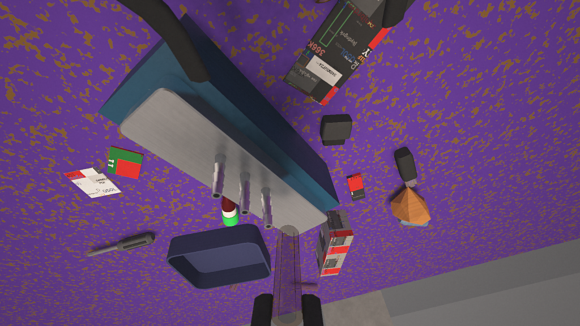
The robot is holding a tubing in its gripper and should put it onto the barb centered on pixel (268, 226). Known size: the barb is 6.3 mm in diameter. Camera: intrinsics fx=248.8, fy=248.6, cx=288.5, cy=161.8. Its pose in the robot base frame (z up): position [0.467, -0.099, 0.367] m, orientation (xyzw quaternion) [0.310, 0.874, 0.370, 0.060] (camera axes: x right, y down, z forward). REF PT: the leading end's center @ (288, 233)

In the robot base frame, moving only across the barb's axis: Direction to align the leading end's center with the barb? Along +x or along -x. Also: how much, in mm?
9 mm +x
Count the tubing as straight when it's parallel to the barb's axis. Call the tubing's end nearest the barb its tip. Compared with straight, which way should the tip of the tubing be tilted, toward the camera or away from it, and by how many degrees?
Toward the camera, 22°
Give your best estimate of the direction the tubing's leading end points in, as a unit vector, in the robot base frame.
[0.13, 0.37, -0.92]
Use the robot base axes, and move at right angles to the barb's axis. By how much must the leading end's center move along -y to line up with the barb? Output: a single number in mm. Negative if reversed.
+5
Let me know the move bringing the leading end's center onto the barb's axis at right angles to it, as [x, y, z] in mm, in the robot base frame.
[9.4, -5.3, 0.0]
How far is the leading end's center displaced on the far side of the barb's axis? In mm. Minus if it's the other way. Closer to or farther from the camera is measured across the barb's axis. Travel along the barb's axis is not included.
-1
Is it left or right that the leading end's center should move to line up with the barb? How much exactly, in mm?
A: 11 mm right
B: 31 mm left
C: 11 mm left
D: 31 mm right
C
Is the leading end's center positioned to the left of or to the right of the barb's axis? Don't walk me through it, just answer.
right
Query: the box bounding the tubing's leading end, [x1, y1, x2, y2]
[277, 224, 298, 242]
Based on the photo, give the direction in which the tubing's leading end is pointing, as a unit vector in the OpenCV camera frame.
[0.00, -0.36, 0.93]
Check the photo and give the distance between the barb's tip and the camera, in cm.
14.9 cm
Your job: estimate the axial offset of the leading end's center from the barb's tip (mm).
7
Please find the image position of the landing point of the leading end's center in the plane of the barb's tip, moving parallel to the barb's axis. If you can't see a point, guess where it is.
(286, 223)
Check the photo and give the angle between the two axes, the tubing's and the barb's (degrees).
23
